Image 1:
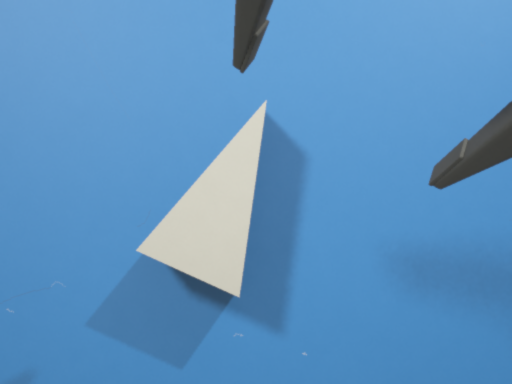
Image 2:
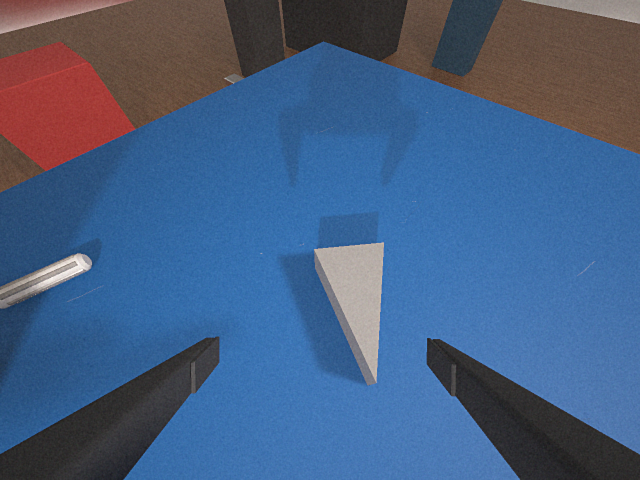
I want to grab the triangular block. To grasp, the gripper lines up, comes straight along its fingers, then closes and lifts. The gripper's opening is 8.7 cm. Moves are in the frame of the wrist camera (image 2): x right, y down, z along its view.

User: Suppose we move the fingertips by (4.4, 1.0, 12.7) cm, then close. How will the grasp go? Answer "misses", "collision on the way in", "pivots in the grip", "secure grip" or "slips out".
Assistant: secure grip

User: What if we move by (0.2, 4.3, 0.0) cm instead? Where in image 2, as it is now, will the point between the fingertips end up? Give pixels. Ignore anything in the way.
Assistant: (328, 452)

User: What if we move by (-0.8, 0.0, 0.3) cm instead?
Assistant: (303, 347)

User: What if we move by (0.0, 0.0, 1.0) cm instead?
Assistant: (322, 340)

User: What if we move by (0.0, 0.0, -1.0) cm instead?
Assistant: (322, 361)
